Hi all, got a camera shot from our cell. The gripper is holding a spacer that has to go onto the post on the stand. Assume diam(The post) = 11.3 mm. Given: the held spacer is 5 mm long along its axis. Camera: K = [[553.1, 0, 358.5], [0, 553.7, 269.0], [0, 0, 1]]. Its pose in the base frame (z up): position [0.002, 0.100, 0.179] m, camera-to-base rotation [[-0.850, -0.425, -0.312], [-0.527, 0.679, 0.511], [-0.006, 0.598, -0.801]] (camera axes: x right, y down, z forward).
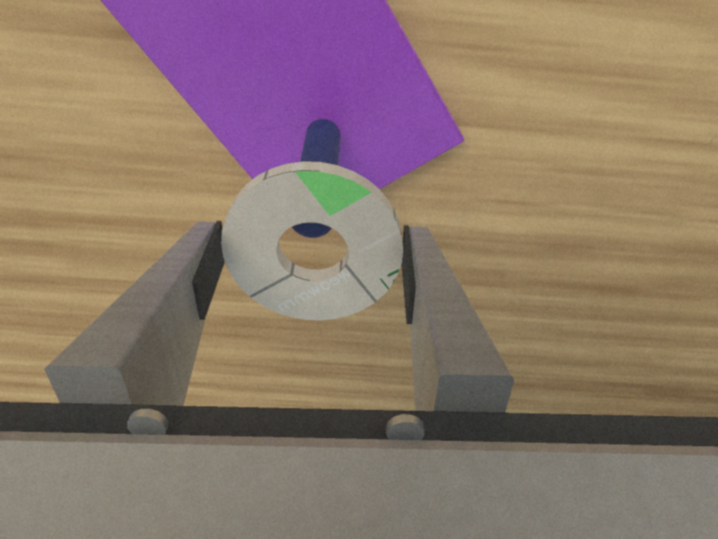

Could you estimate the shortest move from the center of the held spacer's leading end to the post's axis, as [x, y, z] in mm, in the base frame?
[0.9, 1.2, 0.0]
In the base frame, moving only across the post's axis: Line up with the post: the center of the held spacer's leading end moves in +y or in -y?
+y
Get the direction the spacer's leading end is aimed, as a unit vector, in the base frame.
[0.00, 0.00, -1.00]
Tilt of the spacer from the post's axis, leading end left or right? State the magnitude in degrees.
0 degrees
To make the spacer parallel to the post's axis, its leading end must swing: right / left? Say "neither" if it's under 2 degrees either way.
neither
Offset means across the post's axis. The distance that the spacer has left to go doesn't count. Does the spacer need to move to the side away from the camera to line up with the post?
Yes
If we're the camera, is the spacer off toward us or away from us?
toward us
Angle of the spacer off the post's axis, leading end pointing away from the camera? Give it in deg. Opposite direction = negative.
0
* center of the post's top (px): (311, 221)
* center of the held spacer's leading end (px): (314, 241)
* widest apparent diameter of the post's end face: 36 px
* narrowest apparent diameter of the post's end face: 31 px
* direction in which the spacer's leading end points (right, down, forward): [0.01, -0.60, 0.80]
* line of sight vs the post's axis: 32 degrees
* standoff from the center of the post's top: 10 mm
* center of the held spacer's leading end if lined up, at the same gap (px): (308, 243)
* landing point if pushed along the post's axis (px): (316, 219)
